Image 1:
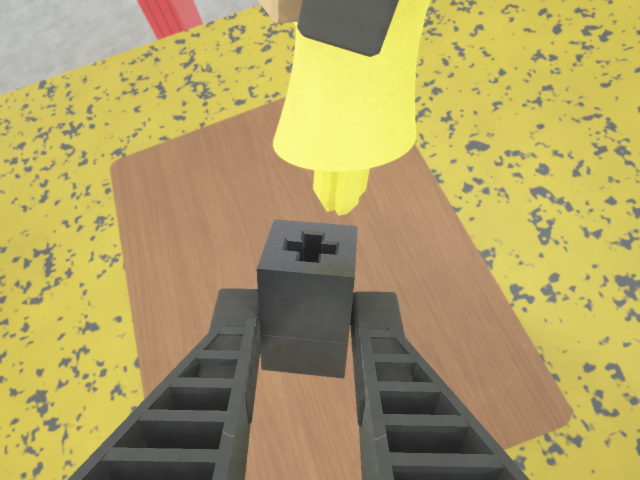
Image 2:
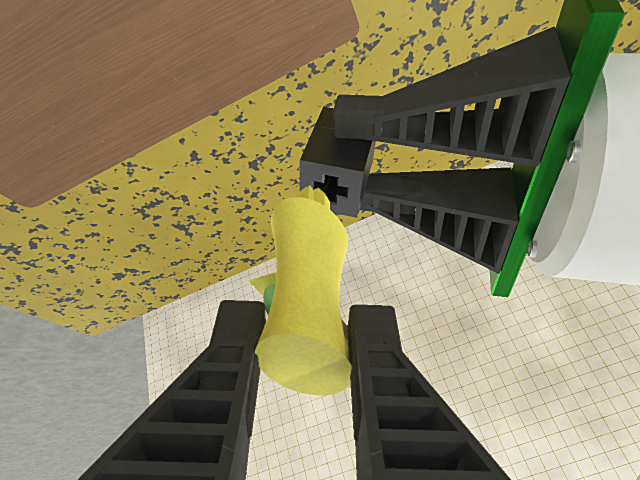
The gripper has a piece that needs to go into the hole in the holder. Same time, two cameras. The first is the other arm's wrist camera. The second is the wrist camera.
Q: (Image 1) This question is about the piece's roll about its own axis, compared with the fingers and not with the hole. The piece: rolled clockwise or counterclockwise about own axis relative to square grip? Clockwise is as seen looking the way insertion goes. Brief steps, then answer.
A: Across its tip, its midline runs from (325, 208) to (349, 203)
Square in the fingers, that would run from (324, 204) to (350, 207)
So it's rolled about 28° counterclockwise
=> counterclockwise
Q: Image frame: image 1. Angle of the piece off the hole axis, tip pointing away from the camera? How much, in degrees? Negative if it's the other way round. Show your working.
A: If it were straight, the piece would be seen about 61° from end-on
It's seen about 48° from end-on
Its back end leans 61 - 48 = 13° toward the camera, so its tip points away from the camera
=> 13
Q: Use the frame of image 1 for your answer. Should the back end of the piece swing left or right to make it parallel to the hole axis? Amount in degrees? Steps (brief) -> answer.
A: Tip at (337, 205)
20 mm back along its center line: (349, 110)
If it were straight, that would be at (345, 97)
The difference has a component of 4.7 px right
At about 6.33 px/mm, that's 4.7 / 6.33 = 0.7 mm
Its back end leans asin(0.7 / 20) = 2° that way, so its tip points left
=> left, 2°
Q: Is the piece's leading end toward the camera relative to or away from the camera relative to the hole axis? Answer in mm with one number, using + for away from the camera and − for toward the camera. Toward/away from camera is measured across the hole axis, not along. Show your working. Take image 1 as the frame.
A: Image 1: tip at (337, 205), hole at (310, 245)
Image 2: tip at (311, 193), hole at (329, 190)
Let g be the gap along the axis, d the offset away from image 1's camera, and s the offset to the right in image 1
s ≈ 4.6 mm
In image 1 it looks 7.6 mm out along the axis: 0.83 g + 0.56 d - 0.02 s = 7.6
In image 2 it looks -4.2 mm across the axis (right is positive): -0.97 d - 0.26 s = -4.2
Solving: g = 7.2 mm, d = 3.1 mm
=> 3.1
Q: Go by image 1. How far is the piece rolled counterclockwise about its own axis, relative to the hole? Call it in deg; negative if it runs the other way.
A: 28
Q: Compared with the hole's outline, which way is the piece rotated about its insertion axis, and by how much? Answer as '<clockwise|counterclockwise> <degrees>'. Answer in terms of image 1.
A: counterclockwise 28
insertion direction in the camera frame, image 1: [-0.03, 0.83, 0.56]
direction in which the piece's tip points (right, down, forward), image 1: [-0.06, 0.67, 0.74]
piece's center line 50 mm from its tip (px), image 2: (305, 366)
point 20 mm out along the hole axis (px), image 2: (311, 242)
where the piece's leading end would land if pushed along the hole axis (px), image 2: (318, 175)
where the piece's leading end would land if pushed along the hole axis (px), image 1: (335, 238)
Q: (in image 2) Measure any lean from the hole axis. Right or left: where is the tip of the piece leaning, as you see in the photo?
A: left
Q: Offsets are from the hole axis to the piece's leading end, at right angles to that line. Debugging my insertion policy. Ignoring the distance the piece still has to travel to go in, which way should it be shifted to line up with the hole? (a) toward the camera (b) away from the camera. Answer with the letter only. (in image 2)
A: b
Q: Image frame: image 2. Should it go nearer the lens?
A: No
